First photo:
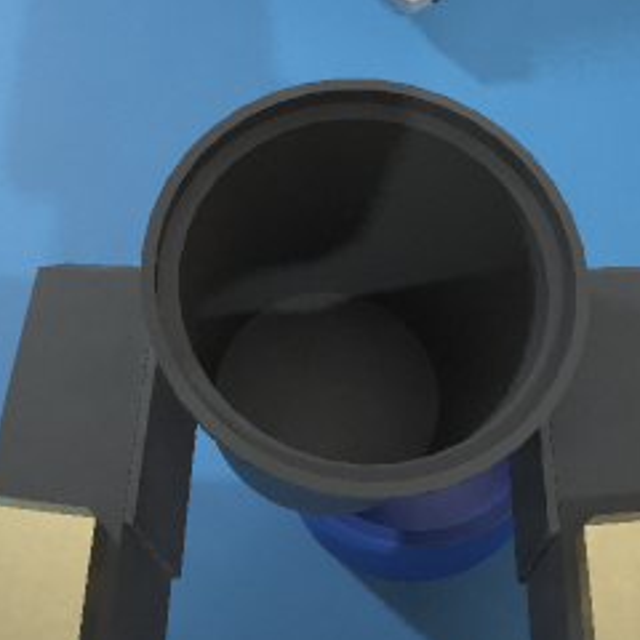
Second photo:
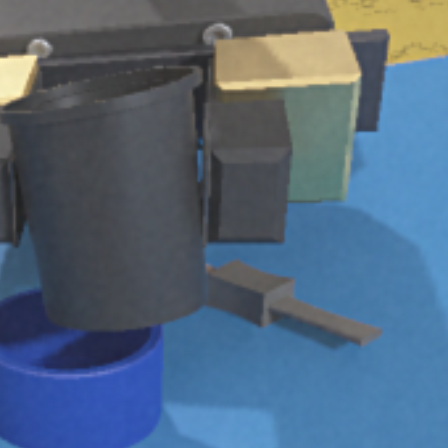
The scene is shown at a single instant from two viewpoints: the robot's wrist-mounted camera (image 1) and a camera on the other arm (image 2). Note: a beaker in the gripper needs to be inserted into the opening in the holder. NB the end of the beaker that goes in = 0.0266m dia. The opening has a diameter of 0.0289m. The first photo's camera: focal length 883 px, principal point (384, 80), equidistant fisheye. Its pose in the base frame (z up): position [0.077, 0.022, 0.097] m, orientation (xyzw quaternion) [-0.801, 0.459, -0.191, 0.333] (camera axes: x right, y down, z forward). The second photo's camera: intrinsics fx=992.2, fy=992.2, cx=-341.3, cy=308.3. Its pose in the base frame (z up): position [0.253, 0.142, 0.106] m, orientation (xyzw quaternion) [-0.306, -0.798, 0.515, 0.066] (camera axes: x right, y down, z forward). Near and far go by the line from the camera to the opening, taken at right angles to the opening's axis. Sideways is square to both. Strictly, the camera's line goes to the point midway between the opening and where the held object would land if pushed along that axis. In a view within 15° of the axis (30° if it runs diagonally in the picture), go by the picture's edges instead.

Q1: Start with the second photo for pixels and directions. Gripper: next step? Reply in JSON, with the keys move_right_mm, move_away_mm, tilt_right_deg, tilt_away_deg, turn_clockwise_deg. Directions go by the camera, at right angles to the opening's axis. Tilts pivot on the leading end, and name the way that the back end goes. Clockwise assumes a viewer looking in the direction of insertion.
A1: {"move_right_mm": -10.0, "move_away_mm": 0.4, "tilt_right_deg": 7, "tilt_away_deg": -11, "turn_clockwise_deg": 0}
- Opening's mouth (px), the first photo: (416, 412)
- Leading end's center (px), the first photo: (327, 398)
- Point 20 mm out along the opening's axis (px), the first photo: (422, 330)
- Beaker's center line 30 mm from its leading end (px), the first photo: (356, 311)
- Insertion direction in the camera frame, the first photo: [0.00, 0.71, 0.70]
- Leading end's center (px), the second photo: (124, 304)
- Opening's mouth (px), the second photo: (65, 327)
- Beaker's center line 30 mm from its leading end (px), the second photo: (101, 142)
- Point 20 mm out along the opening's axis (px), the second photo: (63, 231)
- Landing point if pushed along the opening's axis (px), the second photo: (124, 328)
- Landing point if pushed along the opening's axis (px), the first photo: (329, 415)
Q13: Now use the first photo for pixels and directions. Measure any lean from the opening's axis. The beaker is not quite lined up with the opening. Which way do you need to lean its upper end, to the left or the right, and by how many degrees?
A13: To the left, 7.5°
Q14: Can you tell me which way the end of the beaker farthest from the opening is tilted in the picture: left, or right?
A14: Right
